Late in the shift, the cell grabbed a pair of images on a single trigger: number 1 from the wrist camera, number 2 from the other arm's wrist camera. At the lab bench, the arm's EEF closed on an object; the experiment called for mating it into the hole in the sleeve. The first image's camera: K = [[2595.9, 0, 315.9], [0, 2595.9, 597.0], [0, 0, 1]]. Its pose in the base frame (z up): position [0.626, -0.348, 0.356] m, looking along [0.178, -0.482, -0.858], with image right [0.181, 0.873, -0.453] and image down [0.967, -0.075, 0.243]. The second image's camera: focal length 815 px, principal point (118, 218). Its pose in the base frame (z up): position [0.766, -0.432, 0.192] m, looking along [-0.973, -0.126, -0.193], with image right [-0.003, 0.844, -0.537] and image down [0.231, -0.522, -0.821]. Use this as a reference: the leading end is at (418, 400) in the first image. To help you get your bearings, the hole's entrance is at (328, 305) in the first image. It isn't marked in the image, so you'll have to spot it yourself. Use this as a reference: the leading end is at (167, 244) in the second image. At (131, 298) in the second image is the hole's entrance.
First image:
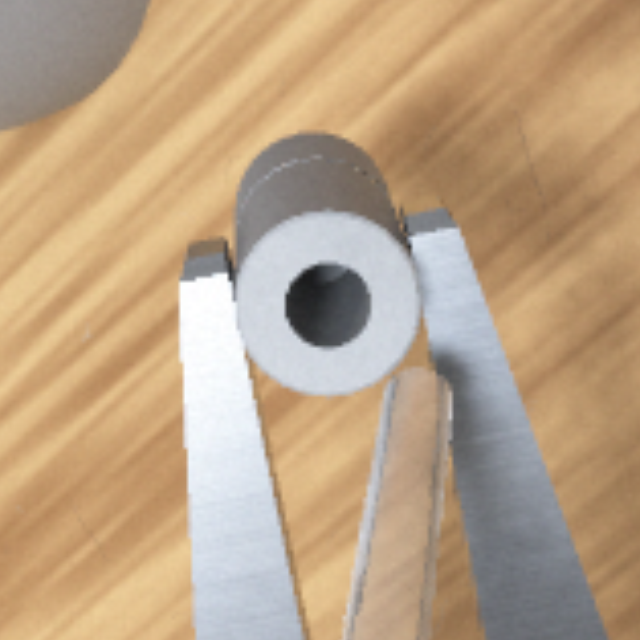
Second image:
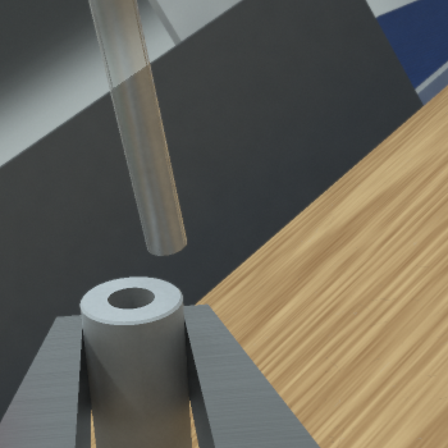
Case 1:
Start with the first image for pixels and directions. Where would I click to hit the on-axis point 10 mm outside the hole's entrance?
(331, 329)
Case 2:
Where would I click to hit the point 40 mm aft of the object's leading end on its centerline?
(389, 609)
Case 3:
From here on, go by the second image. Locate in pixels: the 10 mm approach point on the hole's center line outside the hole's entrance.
(126, 240)
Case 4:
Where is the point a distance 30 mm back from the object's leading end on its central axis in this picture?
(123, 47)
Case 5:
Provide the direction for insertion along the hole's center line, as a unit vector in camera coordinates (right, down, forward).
[0.08, 0.93, 0.35]
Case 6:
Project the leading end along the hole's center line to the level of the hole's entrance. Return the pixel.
(171, 315)
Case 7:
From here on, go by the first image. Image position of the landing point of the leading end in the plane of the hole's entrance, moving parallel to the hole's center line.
(409, 369)
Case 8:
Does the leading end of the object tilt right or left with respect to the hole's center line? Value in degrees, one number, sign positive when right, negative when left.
6
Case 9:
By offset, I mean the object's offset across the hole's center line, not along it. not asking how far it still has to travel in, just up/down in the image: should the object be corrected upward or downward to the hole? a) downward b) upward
b
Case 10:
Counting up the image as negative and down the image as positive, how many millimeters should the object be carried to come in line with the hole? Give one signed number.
-5.8 mm
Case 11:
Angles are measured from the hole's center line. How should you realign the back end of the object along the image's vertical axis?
Tilt it up
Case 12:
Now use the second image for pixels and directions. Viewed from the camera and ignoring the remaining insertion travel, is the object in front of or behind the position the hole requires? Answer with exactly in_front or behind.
in_front
